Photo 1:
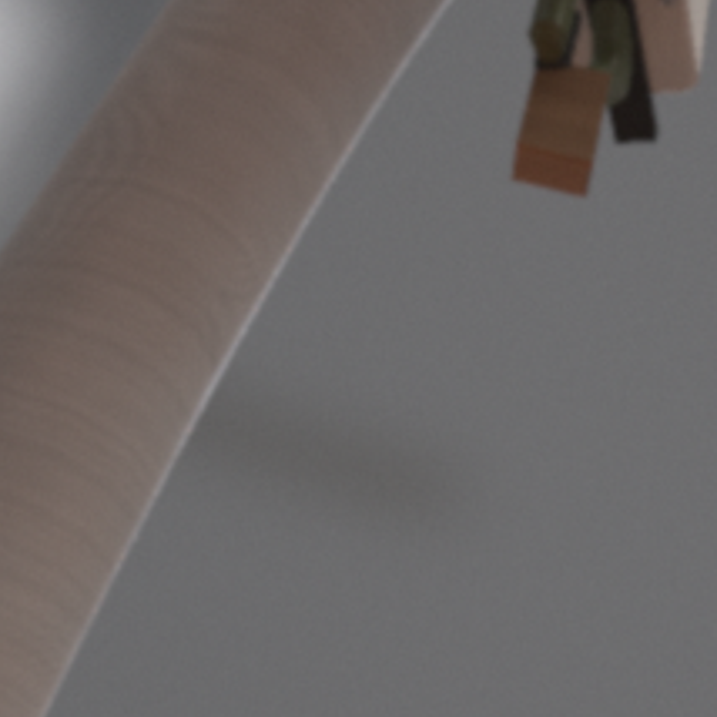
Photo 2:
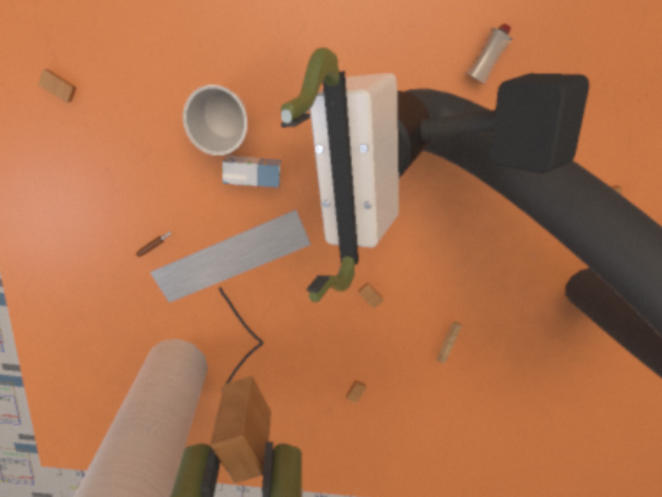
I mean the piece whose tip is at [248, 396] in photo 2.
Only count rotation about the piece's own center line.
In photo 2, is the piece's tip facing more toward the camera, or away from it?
Away
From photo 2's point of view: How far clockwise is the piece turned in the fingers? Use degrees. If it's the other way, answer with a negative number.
-21
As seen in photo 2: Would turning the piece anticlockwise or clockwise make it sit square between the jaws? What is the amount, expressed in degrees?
21° clockwise
